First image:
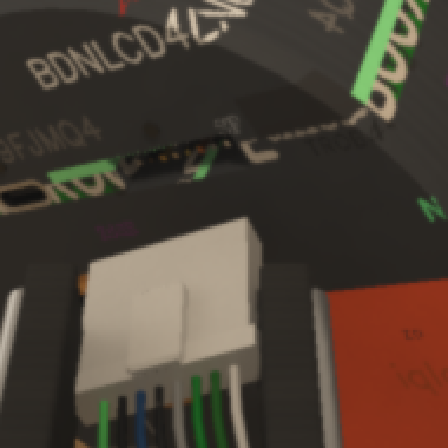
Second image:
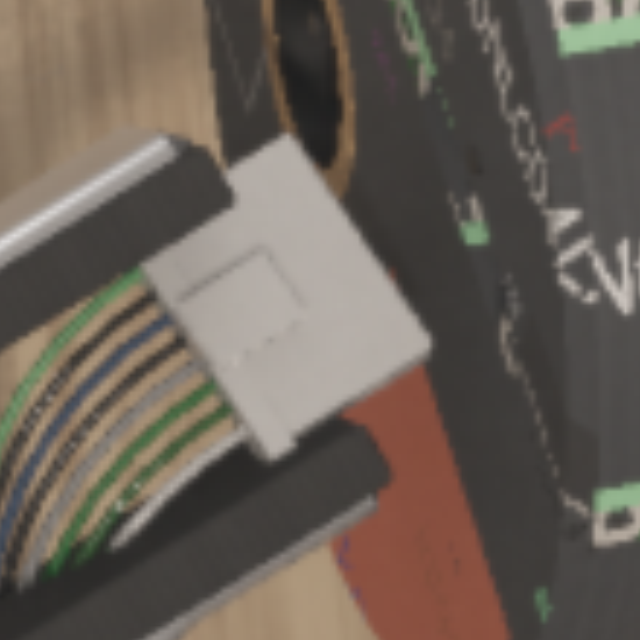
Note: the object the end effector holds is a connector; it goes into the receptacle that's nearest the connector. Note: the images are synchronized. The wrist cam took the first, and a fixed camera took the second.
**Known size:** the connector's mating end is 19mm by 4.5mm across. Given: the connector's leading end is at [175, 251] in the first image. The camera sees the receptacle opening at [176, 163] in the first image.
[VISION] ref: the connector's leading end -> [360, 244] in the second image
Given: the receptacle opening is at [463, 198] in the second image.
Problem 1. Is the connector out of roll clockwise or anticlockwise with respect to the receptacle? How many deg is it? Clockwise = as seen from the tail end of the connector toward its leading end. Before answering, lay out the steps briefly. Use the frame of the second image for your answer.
Across its leading end, its midline runs from [288, 139] to [432, 351]
Matched to the receptacle, that would run from [287, 148] to [434, 342]
So it's rolled about 12° clockwise
=> Clockwise, 12 degrees

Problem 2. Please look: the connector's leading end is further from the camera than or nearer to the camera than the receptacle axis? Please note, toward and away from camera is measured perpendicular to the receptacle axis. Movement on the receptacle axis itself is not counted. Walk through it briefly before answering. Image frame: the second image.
The second image: leading end at [360, 244], receptacle at [463, 198]
The first image: leading end at [175, 251], receptacle at [176, 163]
Let g be the gap along the axis, d the offset away from the second image's camera, and s the offset downward in the second image
s ≈ 2.0 mm
In the second image it looks 7.9 mm out along the axis: 0.96 g + 0.29 d = 7.9
In the first image it looks 4.5 mm across the axis (right is positive): 0.48 d + 0.88 s = 4.5
Solving: g = 6.5 mm, d = 5.7 mm
=> Further

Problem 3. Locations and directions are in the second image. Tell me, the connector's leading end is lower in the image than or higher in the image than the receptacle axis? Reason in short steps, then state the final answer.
Leading end at [360, 244], receptacle at [463, 198]
Gap along the axis ≈ 6.5 mm
Pushed straight in, it lands at [445, 229]
Its miss has a component of 27.3 px toward the bottom of the picture
Scale that way ≈ 13.76 px/mm
Offset = 27.3 / 13.76 = 2.0 mm
=> Lower

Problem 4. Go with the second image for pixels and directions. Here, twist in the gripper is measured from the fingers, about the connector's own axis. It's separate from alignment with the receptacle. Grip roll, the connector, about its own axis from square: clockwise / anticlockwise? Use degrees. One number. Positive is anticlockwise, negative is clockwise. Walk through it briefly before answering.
Across its leading end, its midline runs from [288, 139] to [432, 351]
Square in the fingers, that would run from [297, 134] to [421, 354]
So it's rolled about 22° anticlockwise
=> 22

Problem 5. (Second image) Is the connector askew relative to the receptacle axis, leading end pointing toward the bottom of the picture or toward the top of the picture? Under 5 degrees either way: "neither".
Up

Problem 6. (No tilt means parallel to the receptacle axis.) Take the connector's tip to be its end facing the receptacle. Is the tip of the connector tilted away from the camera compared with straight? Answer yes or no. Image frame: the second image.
no

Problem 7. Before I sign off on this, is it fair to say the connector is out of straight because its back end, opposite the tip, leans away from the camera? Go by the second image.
Yes

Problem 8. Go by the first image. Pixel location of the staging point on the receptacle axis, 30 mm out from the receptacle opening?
[39, 419]

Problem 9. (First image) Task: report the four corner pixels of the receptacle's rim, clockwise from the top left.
[105, 160], [229, 132], [252, 167], [128, 192]

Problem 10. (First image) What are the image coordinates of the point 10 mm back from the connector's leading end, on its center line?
[170, 339]

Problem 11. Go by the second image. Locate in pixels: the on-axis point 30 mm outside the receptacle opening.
[61, 271]

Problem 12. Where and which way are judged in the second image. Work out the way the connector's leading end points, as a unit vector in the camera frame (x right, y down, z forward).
[0.85, -0.53, 0.02]

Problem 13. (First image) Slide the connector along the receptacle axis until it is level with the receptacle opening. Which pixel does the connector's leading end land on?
[198, 204]

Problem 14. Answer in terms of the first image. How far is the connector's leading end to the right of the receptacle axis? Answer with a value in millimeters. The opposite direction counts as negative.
4.4
